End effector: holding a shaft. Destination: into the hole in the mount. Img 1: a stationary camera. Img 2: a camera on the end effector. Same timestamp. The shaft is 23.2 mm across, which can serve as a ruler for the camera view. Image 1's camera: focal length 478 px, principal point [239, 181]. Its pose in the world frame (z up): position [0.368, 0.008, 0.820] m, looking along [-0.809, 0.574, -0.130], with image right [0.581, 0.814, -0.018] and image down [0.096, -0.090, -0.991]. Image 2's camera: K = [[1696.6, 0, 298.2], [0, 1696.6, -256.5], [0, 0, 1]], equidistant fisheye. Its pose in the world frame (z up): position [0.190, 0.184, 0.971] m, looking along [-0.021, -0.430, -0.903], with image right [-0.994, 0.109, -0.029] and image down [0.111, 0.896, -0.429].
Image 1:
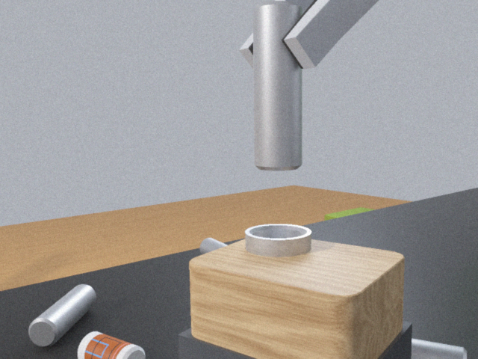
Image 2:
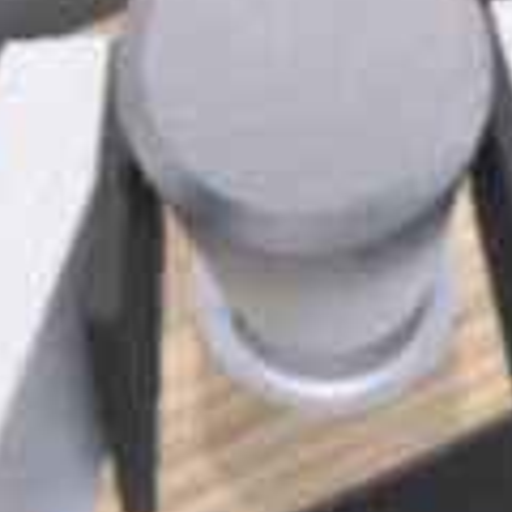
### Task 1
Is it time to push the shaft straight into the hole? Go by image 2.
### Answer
Yes. It's lined up and straight, so slide it straight in.
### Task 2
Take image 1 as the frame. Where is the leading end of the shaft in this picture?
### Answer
[278, 168]
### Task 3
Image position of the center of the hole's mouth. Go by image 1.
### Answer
[278, 231]
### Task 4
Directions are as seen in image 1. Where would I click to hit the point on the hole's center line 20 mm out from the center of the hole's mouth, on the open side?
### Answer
[277, 191]
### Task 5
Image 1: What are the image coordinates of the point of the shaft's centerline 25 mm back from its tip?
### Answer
[277, 116]
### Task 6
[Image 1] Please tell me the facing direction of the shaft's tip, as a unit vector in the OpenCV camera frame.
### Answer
[0.02, 0.99, 0.13]
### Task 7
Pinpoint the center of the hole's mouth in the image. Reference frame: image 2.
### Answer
[326, 278]
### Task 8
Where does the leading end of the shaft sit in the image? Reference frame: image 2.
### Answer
[324, 244]
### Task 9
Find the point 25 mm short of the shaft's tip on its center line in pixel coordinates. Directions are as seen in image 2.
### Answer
[319, 204]
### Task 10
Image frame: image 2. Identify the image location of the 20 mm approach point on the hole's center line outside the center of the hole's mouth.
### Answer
[323, 255]
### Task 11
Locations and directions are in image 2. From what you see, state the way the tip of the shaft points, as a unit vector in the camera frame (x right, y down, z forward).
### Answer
[0.03, 0.43, 0.90]
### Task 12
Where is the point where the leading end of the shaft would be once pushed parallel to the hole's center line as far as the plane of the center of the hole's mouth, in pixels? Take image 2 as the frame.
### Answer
[328, 282]
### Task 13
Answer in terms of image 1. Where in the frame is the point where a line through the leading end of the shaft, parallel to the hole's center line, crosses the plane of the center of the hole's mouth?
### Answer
[278, 231]
